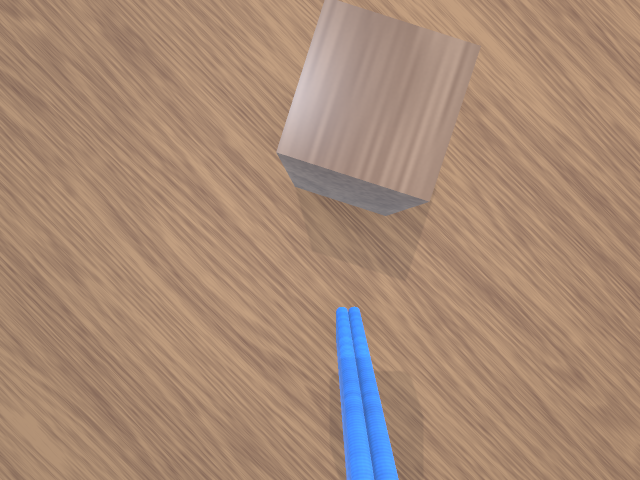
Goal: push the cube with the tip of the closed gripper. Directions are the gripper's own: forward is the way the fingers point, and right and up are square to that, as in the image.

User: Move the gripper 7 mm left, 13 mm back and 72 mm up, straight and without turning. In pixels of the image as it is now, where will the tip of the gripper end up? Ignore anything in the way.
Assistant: (332, 133)

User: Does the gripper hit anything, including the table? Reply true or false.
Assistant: true
